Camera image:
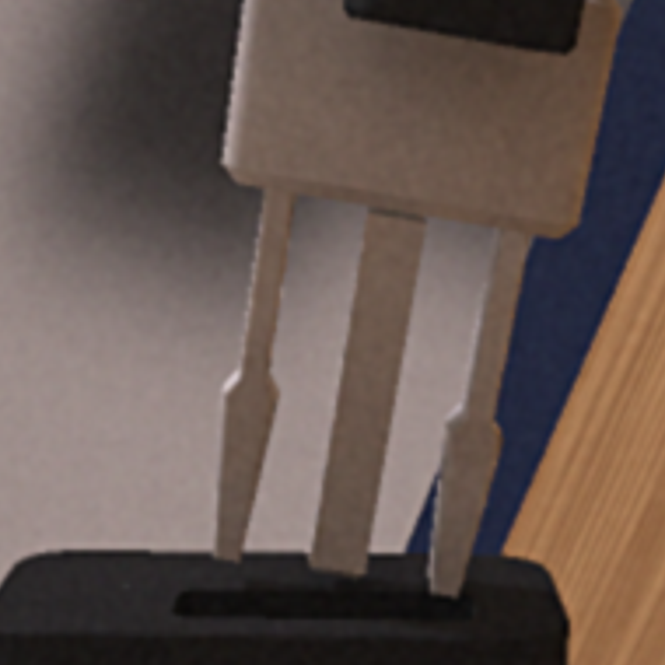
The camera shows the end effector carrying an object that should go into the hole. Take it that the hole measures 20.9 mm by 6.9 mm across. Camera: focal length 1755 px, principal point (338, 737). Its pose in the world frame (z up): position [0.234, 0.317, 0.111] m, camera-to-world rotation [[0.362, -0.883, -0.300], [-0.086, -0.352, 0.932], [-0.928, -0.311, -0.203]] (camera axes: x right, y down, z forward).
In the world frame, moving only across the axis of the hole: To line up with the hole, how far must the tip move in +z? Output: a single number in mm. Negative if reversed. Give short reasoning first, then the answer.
Move right ≈ -0.8 mm, along [0.35, -0.08, -0.93]
Move away from the camera ≈ -4.6 mm, along [0.03, 1.00, -0.08]
z: -0.8 × -0.93 + -4.6 × -0.08 = 1.1 mm
Answer: 1.1
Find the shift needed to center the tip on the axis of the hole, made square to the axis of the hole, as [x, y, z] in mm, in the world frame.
[-0.4, -4.5, 1.1]
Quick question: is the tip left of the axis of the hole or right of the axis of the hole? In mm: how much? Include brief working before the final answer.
Tip at (336, 566), hole at (324, 604)
Gap along the axis ≈ 1.5 mm
Pushed straight in, it lands at (336, 587)
Its miss has a component of 11.3 px right
Scale that way ≈ 14.1 px/mm
Offset = 11.3 / 14.1 = 0.8 mm
Answer: Right, 0.8 mm
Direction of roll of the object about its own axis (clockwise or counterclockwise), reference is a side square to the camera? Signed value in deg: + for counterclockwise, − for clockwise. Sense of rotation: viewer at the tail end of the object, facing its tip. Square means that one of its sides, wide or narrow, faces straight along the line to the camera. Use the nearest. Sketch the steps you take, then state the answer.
Across its tip, its midline runs from (215, 546) to (456, 585)
Square to the camera, that would run from (215, 545) to (456, 587)
So it's rolled about 2° counterclockwise
Answer: 2
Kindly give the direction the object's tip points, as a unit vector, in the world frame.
[-0.98, 0.03, -0.21]
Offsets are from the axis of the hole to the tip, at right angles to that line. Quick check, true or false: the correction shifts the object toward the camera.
True
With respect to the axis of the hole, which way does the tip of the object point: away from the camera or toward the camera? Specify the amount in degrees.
Away, 1°
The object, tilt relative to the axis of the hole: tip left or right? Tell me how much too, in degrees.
Left, 9°
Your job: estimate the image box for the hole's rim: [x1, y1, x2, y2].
[173, 590, 476, 620]
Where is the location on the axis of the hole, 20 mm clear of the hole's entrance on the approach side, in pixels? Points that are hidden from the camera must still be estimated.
(326, 311)
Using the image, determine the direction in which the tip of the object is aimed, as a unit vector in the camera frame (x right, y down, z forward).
[-0.16, 0.92, 0.36]
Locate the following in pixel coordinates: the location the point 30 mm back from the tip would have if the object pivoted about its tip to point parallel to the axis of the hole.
(340, 124)
